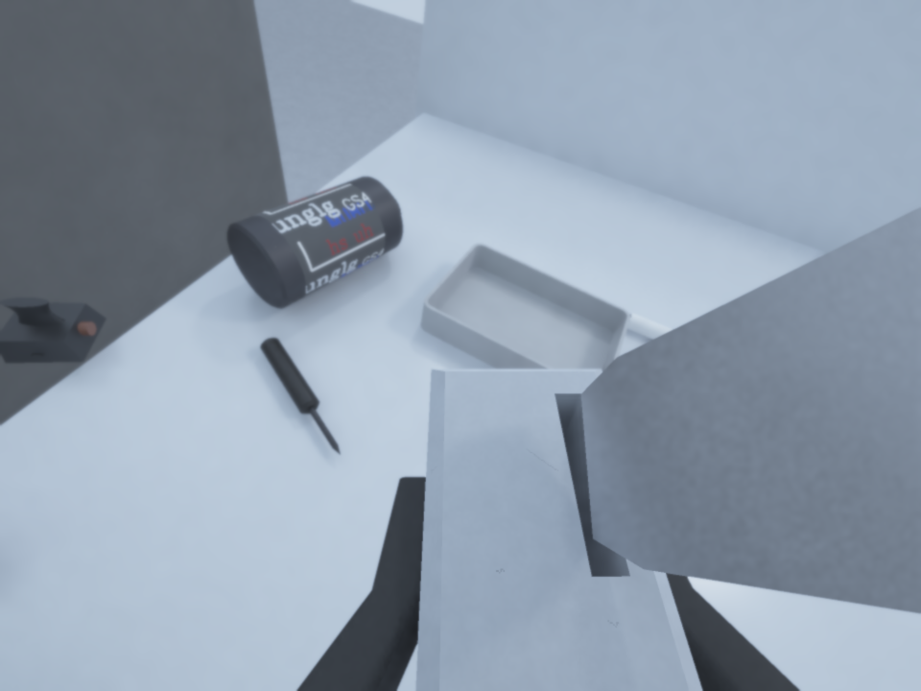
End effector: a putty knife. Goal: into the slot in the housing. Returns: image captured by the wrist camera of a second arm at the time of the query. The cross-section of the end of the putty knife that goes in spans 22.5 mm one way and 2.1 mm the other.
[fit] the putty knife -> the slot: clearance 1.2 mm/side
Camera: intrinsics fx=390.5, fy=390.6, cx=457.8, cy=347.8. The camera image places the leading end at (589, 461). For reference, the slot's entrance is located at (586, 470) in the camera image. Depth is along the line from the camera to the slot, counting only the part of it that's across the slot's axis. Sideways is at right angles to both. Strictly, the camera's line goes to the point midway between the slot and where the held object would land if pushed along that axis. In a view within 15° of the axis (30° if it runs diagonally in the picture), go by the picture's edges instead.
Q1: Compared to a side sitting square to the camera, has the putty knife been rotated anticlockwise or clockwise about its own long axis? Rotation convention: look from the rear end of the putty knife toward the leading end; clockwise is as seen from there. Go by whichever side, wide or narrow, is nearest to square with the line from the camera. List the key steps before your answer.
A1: Across its leading end, its midline runs from (584, 394) to (596, 538)
Square to the camera, that would run from (571, 393) to (610, 537)
So it's rolled about 13° clockwise
Answer: clockwise

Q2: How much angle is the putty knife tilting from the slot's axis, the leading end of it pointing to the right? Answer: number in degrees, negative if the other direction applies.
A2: -27

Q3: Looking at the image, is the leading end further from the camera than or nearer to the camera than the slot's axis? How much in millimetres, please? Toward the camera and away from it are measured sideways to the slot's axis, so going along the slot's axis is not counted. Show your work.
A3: Leading end at (589, 461), slot at (586, 470)
Gap along the axis ≈ 2.9 mm
Pushed straight in, it lands at (584, 470)
Its miss has a component of 1.3 px nearer to the camera
Scale that way ≈ 6.55 px/mm
Offset = 1.3 / 6.55 = 0.2 mm
Answer: 0.2 mm nearer
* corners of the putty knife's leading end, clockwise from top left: (581, 393), (587, 395), (600, 539), (593, 538)
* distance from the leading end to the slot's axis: 0.3 mm
